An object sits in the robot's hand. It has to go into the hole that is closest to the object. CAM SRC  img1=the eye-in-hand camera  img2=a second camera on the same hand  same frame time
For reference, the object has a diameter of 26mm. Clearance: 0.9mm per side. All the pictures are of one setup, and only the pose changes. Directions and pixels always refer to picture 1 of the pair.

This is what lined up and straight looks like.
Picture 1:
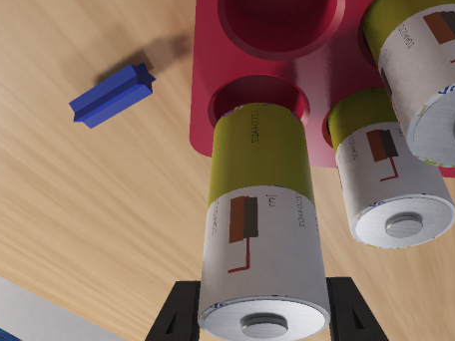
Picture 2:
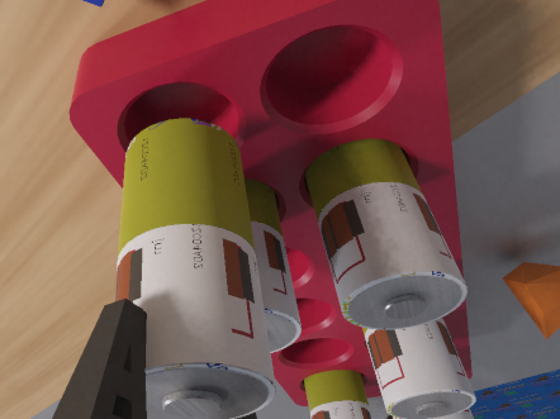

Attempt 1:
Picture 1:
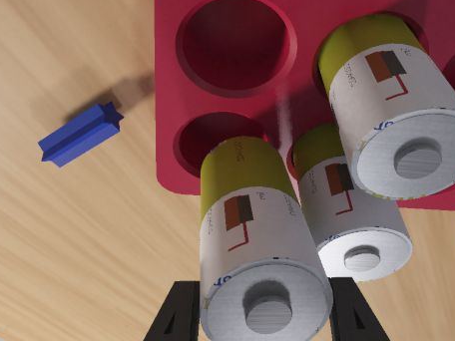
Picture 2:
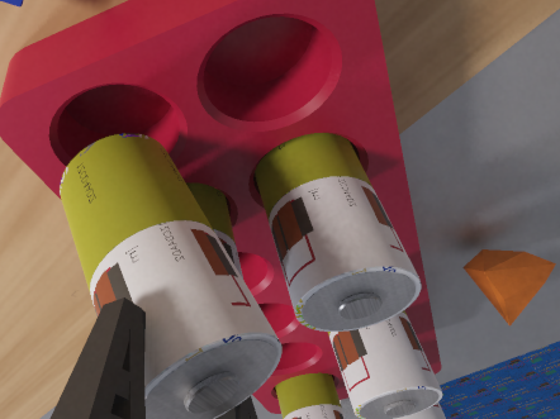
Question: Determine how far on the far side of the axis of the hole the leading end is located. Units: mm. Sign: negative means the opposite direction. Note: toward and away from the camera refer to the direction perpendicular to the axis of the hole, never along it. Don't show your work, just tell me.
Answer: 5

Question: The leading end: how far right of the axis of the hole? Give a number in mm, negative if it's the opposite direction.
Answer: 6

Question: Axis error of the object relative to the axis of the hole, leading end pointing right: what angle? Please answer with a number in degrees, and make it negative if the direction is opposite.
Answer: -4.5

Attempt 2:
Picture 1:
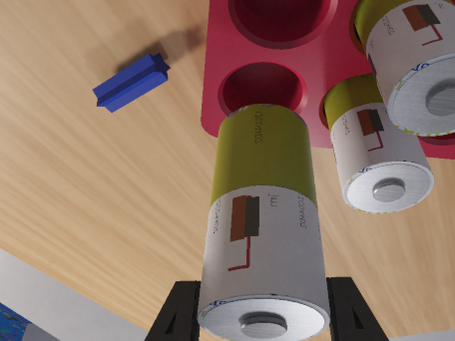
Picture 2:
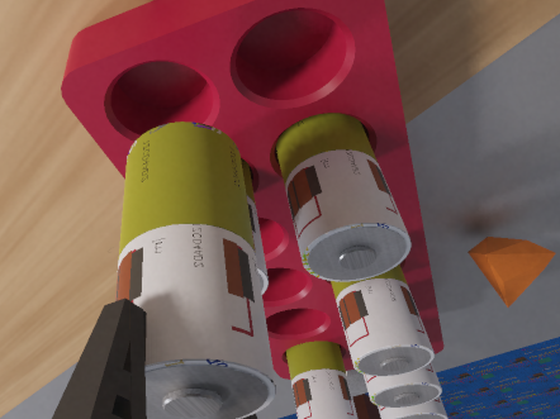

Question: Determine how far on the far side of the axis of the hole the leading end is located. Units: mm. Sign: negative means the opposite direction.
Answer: -6

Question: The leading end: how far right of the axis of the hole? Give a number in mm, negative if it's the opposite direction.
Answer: 0

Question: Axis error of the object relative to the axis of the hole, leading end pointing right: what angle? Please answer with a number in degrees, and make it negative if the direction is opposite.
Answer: 1.5

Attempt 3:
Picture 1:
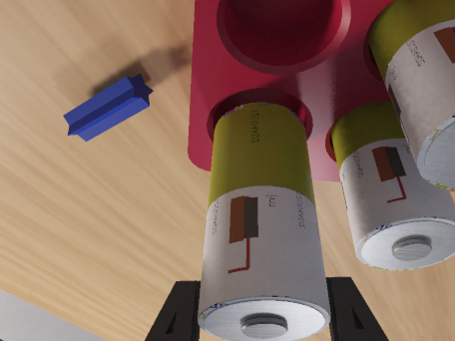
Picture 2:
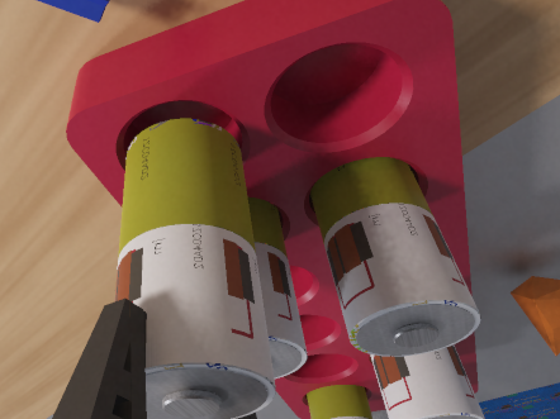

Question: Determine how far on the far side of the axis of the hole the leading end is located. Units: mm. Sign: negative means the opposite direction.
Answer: 0

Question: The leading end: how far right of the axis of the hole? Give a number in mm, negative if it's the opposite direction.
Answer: 0

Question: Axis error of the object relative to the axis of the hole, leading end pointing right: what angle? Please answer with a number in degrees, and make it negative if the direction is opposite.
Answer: 0.1
